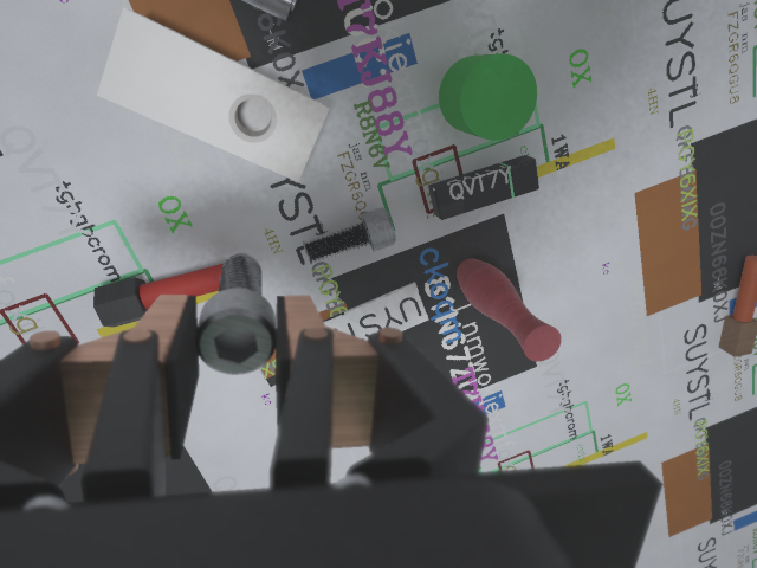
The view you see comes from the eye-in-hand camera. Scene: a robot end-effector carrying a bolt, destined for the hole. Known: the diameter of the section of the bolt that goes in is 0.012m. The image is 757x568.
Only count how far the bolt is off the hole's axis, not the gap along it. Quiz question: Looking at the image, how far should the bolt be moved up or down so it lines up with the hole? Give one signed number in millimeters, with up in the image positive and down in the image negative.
+39.5 mm
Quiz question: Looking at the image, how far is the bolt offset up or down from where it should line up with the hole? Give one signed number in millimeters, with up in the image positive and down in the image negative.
-39.5 mm
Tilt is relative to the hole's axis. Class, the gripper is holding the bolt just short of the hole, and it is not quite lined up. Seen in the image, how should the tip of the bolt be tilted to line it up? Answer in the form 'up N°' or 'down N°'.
down 4°
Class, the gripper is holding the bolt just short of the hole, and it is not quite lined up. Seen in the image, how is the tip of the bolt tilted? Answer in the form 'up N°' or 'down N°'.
up 4°
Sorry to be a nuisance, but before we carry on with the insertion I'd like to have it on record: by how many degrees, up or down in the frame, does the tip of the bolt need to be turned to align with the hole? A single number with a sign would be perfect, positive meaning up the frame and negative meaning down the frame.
-4°
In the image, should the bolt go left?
No
